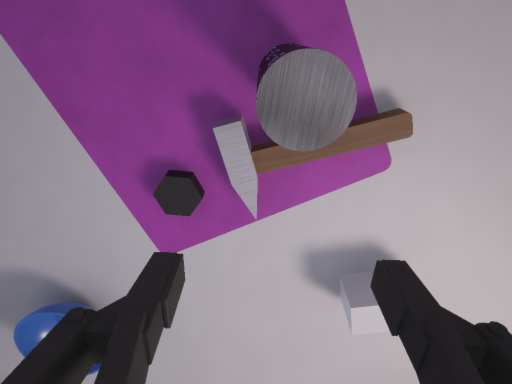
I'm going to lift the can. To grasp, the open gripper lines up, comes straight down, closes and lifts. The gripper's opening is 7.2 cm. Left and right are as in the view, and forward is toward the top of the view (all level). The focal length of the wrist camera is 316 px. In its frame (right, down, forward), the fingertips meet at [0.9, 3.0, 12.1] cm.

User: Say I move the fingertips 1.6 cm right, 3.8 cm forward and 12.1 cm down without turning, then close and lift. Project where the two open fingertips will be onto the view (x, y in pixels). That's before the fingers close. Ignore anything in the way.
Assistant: [242, 103] and [349, 107]

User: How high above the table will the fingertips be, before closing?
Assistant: 8.8 cm

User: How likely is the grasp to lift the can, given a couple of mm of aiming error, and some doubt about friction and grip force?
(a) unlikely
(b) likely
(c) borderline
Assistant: b
